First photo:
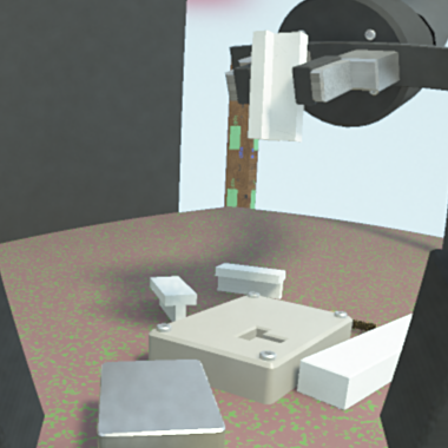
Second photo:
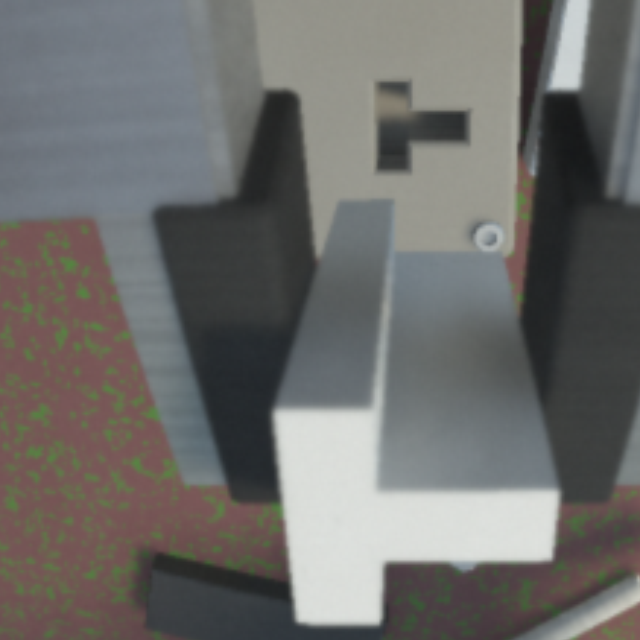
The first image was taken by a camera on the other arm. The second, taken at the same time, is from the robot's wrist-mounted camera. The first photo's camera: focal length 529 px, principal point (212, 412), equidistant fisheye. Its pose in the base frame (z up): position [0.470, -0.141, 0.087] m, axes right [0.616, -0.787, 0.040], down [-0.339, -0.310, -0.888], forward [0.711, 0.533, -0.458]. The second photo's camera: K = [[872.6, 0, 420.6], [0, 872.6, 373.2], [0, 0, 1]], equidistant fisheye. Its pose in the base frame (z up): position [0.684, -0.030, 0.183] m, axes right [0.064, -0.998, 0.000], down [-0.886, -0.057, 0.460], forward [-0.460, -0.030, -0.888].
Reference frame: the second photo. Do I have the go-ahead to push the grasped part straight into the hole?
Yes. It's lined up and straight, so slide it straight in.
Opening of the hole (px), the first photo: (264, 335)
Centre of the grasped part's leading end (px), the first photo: (278, 140)
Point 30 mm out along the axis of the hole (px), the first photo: (269, 265)
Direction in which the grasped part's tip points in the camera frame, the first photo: [-0.04, 0.89, 0.46]
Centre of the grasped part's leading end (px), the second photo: (421, 276)
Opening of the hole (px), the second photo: (420, 127)
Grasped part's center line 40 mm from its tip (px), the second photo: (420, 499)
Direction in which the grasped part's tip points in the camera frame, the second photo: [0.00, -0.46, 0.89]
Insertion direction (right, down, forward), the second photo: [0.00, -0.46, 0.89]
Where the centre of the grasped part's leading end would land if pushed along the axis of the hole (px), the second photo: (421, 127)
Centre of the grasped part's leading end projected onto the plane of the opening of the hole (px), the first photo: (264, 335)
